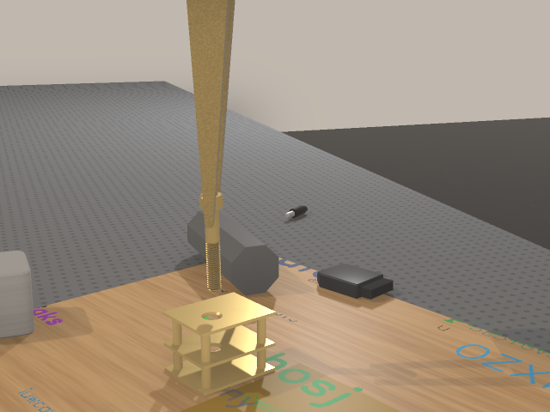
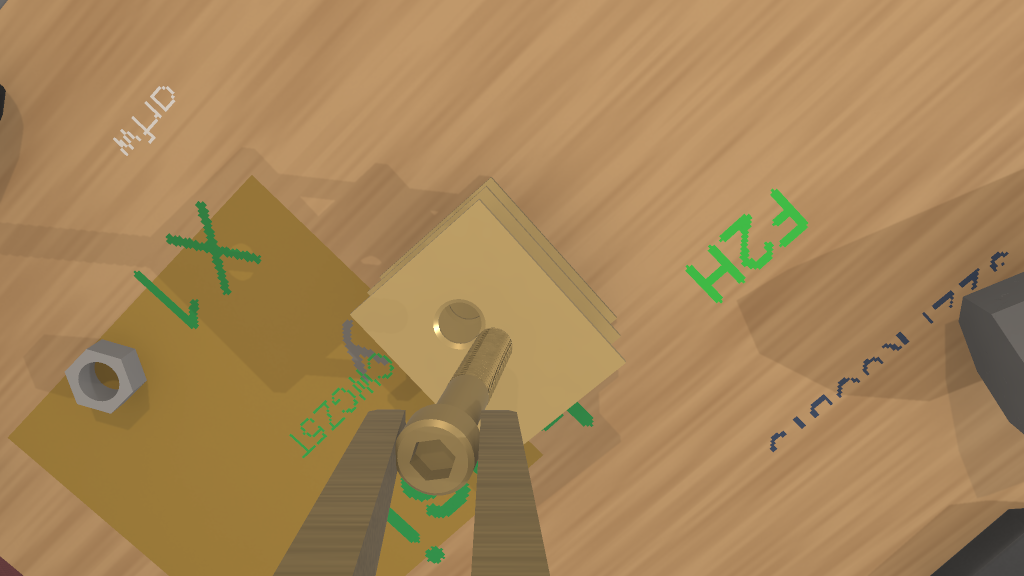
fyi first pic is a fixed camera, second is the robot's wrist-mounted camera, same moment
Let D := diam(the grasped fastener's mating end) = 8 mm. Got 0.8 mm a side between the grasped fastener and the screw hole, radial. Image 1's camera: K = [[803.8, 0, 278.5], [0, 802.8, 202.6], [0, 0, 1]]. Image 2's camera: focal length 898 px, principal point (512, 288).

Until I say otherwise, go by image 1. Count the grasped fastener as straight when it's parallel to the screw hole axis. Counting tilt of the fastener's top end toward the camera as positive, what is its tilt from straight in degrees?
5°
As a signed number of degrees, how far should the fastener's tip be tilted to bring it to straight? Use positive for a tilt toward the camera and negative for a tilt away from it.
+5°
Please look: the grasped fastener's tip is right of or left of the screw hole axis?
right
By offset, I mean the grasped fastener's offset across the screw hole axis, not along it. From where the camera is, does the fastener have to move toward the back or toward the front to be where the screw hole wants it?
front
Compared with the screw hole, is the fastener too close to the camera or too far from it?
Too far
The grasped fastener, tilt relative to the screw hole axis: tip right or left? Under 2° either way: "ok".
ok
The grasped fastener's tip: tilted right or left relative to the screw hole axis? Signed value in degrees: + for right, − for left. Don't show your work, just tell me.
1
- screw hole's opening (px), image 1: (211, 315)
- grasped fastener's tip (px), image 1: (214, 288)
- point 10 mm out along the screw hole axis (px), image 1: (211, 298)
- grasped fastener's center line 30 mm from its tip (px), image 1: (212, 237)
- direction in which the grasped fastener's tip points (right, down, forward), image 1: [0.00, 0.94, 0.34]
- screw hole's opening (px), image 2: (459, 324)
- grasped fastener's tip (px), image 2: (494, 345)
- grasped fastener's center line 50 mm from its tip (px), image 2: (439, 446)
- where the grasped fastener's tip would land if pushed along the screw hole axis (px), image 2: (498, 326)
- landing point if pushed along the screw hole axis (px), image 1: (214, 309)
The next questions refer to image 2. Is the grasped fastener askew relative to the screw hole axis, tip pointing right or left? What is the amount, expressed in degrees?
right, 5°
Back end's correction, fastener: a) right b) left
a
